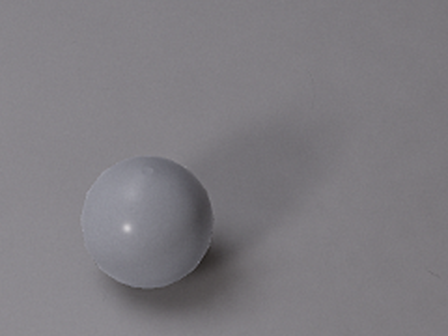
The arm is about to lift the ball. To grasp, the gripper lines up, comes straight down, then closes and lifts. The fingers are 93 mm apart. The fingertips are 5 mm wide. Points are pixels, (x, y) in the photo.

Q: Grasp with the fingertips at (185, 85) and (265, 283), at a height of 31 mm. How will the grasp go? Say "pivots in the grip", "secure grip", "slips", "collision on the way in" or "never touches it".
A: never touches it
